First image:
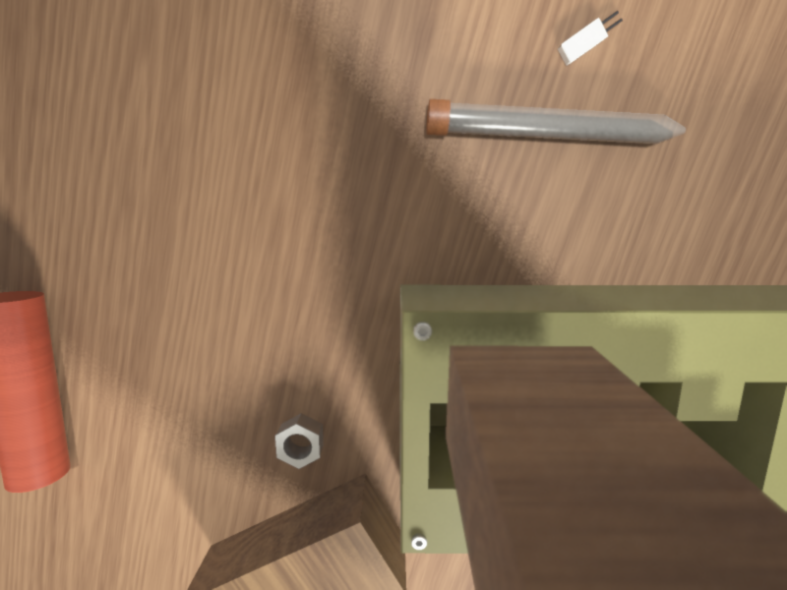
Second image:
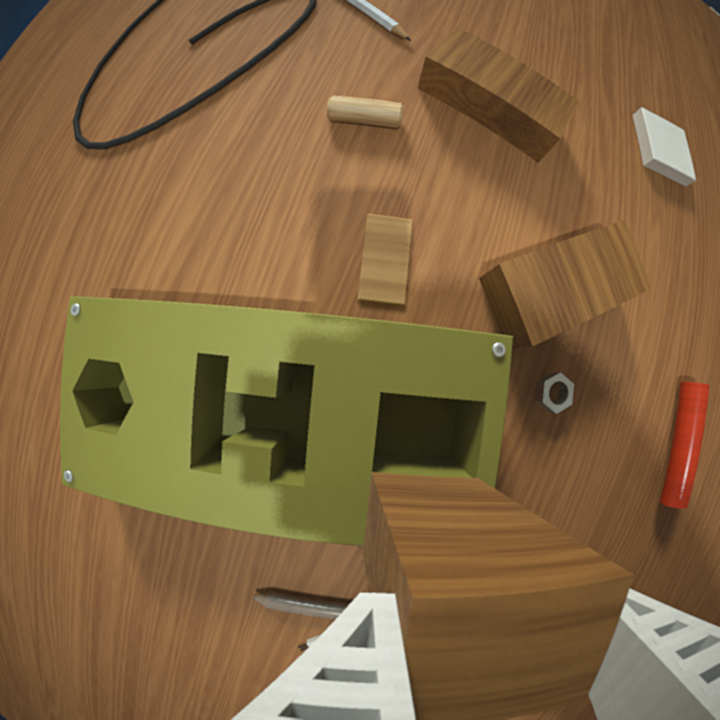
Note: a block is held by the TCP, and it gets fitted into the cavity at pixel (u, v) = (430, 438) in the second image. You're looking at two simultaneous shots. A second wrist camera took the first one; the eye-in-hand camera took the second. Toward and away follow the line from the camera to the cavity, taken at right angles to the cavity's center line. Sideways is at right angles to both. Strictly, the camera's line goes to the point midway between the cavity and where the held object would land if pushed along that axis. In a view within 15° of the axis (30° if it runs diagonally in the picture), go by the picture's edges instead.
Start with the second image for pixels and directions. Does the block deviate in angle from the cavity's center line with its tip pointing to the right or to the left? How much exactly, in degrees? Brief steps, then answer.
Tip at (421, 514)
50 mm back along its center line: (469, 590)
If it were straight, that would be at (464, 603)
The difference has a component of 3.1 px to the right
At about 4.89 px/mm, that's 3.1 / 4.89 = 0.6 mm
Its tail end leans asin(0.6 / 50) = 1° that way, so its tip points to the left
Answer: 1° left

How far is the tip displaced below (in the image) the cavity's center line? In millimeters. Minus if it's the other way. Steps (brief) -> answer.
Tip at (421, 514), cavity at (430, 438)
Gap along the axis ≈ 11.6 mm
Pushed straight in, it lands at (415, 502)
Its miss has a component of 63.5 px toward the bottom of the picture
Scale that way ≈ 2.81 px/mm
Offset = 63.5 / 2.81 = 22.6 mm
Answer: 22.6

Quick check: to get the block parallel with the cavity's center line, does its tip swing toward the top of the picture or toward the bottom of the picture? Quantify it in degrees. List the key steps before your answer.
Tip at (421, 514)
50 mm back along its center line: (469, 590)
If it were straight, that would be at (464, 603)
The difference has a component of 12.3 px toward the top of the picture
At about 4.02 px/mm, that's 12.3 / 4.02 = 3.1 mm
Its tail end leans asin(3.1 / 50) = 4° that way, so its tip points toward the bottom of the picture
Answer: 4° up

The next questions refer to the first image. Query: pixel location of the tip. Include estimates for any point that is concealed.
(516, 393)

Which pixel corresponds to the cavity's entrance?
(491, 447)

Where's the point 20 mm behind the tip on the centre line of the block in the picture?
(544, 443)

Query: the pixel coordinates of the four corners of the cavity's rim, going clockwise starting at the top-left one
(429, 403), (559, 403), (550, 489), (427, 489)

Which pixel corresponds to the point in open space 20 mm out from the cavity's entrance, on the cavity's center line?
(511, 495)

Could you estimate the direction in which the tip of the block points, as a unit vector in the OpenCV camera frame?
[0.01, -0.27, 0.96]

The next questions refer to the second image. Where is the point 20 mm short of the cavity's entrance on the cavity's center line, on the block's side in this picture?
(444, 451)

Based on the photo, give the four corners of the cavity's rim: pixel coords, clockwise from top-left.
(380, 391), (486, 401), (475, 481), (371, 475)

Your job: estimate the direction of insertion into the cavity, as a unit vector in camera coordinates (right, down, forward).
[-0.02, 0.02, 1.00]

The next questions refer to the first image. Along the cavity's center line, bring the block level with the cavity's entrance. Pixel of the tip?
(503, 374)
